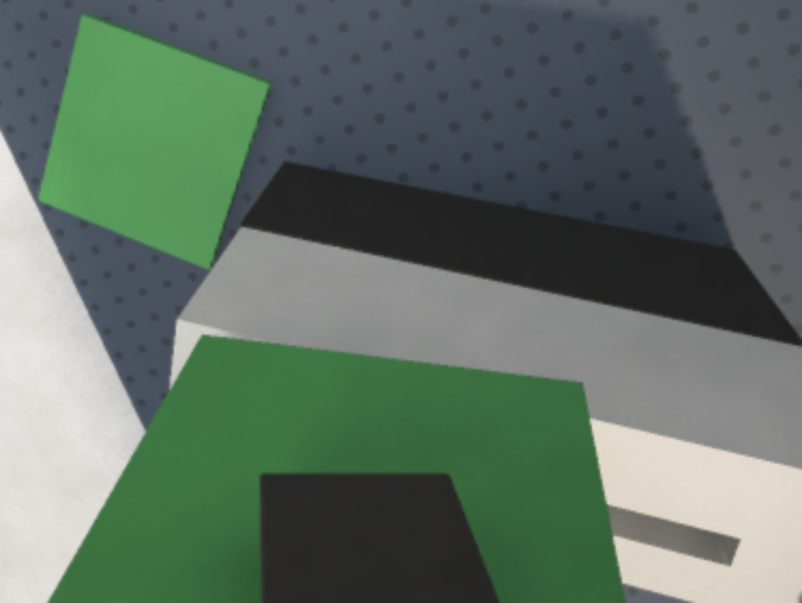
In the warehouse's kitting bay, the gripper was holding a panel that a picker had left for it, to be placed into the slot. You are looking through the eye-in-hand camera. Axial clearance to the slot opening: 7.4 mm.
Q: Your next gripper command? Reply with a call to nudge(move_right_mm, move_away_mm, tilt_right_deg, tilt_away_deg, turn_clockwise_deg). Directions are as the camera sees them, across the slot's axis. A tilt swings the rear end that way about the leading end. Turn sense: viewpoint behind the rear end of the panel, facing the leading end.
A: nudge(23.7, 25.9, 0, -2, 7)

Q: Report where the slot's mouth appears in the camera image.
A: (540, 501)

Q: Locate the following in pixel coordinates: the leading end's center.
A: (382, 366)

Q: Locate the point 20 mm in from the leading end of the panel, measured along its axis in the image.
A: (365, 453)

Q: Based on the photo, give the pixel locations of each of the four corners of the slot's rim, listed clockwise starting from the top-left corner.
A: (362, 441), (741, 538), (730, 566), (357, 467)

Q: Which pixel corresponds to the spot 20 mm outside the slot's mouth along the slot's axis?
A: (550, 598)

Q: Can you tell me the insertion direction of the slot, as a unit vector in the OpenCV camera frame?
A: [0.25, -0.28, 0.93]

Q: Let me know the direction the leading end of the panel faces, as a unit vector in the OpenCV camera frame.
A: [0.25, -0.32, 0.91]

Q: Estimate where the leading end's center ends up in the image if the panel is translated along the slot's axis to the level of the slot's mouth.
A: (386, 342)

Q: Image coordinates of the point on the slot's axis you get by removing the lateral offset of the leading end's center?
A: (543, 534)
